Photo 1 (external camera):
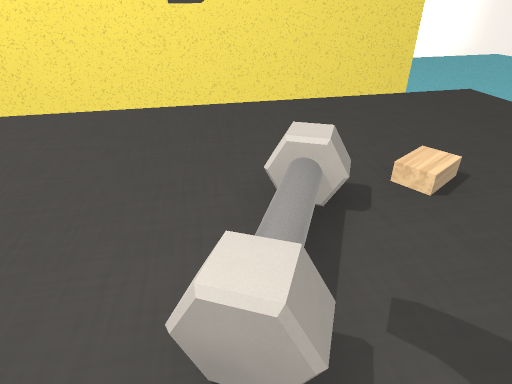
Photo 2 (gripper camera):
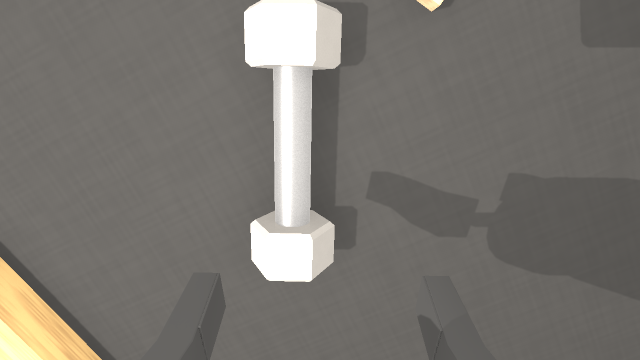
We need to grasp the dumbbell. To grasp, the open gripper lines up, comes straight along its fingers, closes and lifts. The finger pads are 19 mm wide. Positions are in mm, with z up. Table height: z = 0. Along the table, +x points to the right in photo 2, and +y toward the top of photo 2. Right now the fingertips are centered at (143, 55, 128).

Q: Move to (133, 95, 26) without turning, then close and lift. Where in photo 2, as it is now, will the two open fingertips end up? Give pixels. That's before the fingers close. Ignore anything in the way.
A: (246, 147) and (365, 149)

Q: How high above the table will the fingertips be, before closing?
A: 26 mm

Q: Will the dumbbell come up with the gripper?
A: Yes
